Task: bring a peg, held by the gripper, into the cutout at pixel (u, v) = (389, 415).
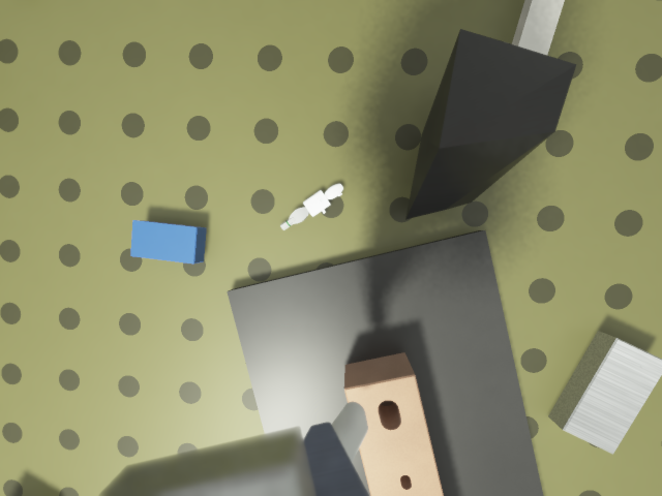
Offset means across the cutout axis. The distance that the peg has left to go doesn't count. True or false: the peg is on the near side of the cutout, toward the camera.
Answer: True

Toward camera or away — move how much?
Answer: 9.7 mm away from the camera.

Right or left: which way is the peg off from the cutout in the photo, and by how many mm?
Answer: Left, 14.0 mm

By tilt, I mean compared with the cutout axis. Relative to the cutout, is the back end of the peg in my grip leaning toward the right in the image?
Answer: No

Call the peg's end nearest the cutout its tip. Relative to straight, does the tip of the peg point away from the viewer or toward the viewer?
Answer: away
